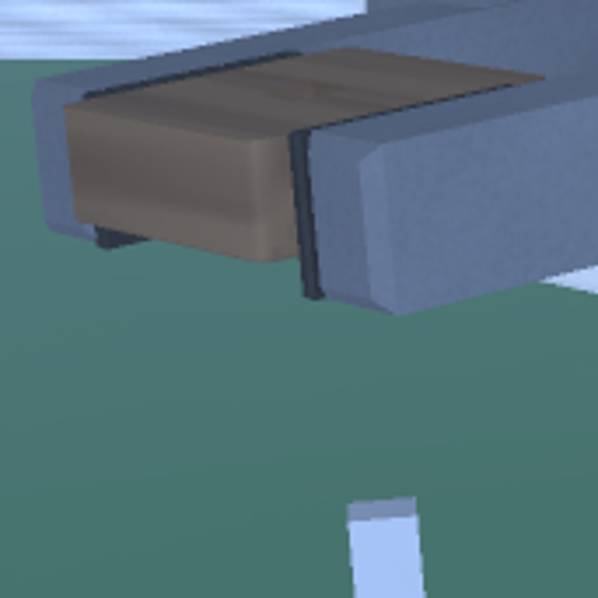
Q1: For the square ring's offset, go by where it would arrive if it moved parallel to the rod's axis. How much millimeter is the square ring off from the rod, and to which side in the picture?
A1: 3.6 mm to the left
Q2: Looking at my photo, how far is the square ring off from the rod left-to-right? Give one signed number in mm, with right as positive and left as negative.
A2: -3.6 mm
